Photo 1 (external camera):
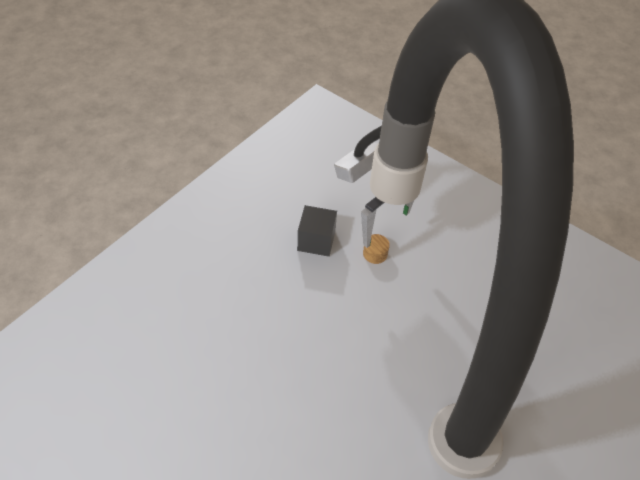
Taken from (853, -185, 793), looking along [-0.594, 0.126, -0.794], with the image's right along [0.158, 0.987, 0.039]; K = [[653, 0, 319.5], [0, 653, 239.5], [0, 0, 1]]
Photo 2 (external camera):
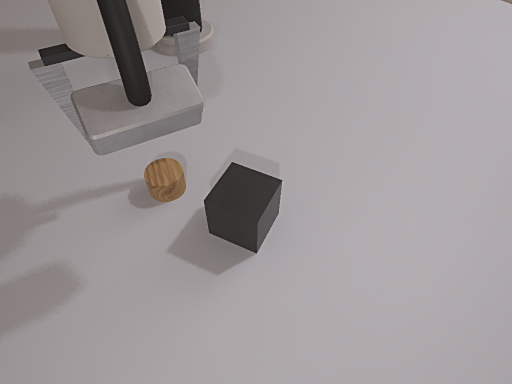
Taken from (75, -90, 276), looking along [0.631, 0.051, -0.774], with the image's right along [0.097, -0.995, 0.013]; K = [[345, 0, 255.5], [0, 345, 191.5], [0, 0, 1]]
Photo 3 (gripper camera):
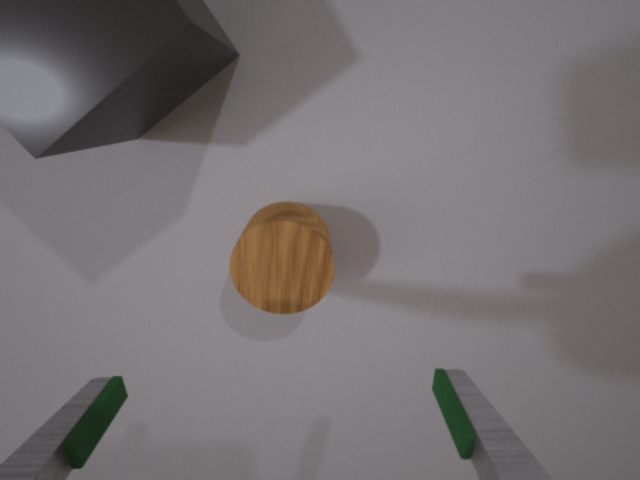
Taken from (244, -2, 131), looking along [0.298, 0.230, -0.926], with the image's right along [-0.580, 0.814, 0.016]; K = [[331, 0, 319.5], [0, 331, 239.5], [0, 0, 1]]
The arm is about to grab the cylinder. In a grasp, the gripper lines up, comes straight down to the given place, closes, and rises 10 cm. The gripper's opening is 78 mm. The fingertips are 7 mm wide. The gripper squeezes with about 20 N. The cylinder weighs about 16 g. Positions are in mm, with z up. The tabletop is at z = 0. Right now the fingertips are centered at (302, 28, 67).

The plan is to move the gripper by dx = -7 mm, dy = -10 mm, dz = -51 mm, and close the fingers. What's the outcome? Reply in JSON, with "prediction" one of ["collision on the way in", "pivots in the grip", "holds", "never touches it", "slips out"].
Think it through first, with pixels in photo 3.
Open fingertips: (178, 258) and (382, 254)
Their height above the table: 16 mm
Way in: clear.
The fingers overlap it by 9 mm from their tips.
Width at the pads: 37 mm
Once gripped, the pads press on it head-on.
Weight: about 16 g
Center of mass: (285, 256), 2 mm horizontally from the middle of where it's gripped
The pads can hold that.
Answer: {"prediction": "holds"}
